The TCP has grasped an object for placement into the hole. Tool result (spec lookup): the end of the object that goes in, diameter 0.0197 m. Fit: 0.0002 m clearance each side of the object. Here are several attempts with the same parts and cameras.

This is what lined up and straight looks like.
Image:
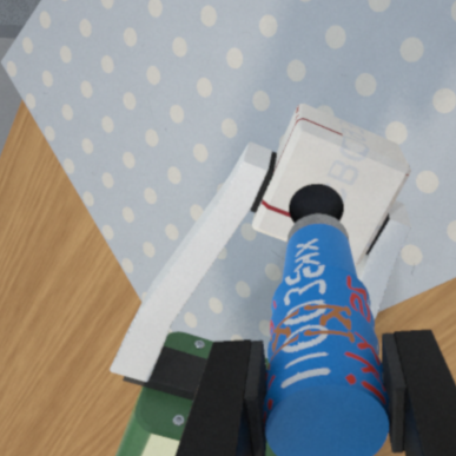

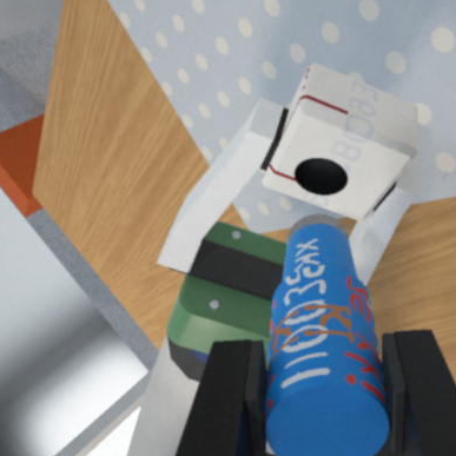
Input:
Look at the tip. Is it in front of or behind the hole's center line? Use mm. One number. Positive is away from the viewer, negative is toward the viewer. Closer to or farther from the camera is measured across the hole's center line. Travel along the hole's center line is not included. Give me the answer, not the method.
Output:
-4.0
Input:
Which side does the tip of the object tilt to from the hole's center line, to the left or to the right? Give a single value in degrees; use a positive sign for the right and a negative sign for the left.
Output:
-6
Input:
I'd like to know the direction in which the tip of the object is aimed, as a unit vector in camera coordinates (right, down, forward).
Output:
[-0.04, -0.41, 0.91]

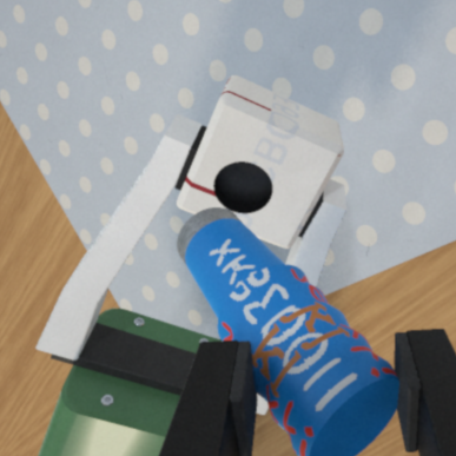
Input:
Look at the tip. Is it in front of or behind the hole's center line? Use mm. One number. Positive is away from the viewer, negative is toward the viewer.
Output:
+3.8
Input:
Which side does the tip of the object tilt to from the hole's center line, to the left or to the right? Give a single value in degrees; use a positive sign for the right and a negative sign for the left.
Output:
-33
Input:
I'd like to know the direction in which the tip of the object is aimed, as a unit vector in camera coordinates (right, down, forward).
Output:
[-0.58, -0.46, 0.67]

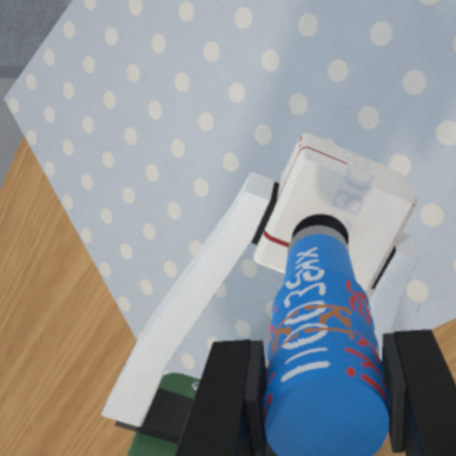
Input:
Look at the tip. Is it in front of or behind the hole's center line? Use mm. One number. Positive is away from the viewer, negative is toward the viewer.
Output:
-1.7
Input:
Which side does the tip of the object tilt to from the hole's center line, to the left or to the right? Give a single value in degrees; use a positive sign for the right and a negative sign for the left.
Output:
0
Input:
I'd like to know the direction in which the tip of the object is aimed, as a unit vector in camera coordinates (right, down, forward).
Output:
[-0.04, -0.34, 0.94]

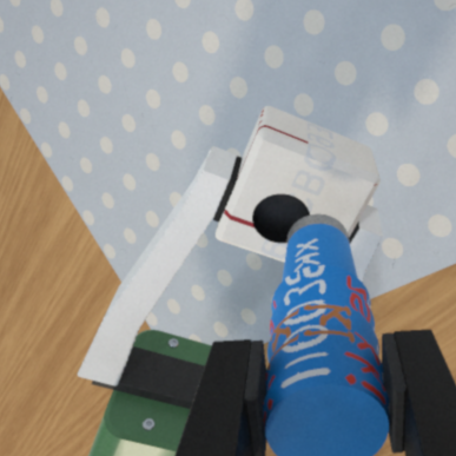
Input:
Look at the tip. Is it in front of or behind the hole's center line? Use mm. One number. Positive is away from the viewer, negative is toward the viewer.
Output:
-0.7
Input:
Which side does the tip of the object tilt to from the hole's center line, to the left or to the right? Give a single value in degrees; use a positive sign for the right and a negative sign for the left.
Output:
0
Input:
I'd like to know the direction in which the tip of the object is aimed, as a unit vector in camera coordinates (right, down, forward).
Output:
[-0.04, -0.41, 0.91]

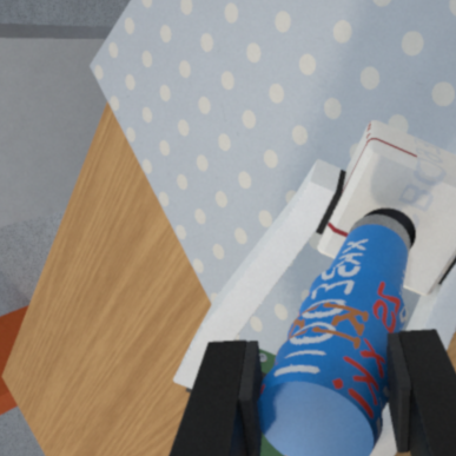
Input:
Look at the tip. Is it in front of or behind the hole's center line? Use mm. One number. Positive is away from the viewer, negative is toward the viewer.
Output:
-3.2
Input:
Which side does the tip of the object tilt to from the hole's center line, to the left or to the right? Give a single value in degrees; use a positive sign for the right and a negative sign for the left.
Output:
+10
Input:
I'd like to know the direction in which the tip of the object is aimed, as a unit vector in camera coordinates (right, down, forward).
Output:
[0.27, -0.41, 0.87]

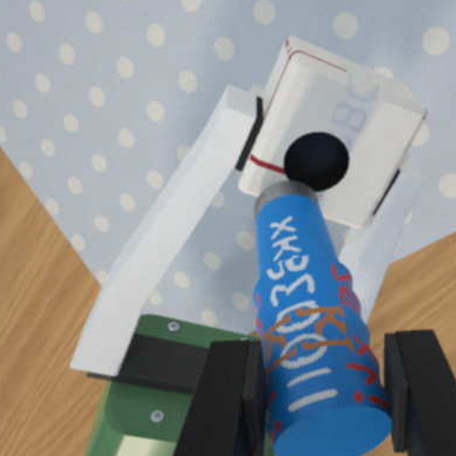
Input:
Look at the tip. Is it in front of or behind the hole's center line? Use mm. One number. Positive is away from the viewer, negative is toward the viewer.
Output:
+11.0
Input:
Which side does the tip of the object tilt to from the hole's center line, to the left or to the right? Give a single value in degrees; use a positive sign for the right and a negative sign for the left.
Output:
-1
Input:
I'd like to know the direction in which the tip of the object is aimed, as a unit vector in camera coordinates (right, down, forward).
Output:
[-0.19, -0.61, 0.77]

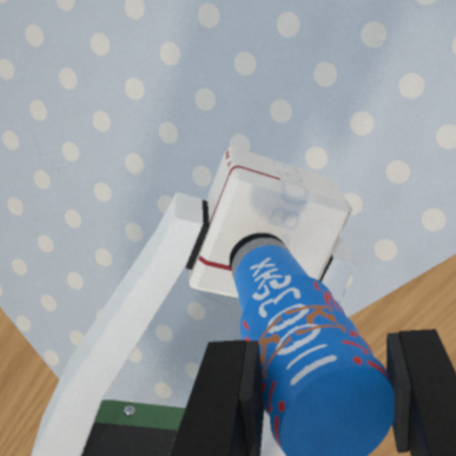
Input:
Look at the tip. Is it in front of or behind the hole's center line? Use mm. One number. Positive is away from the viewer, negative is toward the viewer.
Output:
-3.6
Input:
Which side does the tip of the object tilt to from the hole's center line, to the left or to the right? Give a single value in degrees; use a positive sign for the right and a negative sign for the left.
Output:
-5
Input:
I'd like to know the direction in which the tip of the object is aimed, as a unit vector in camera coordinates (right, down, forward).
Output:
[-0.33, -0.27, 0.91]
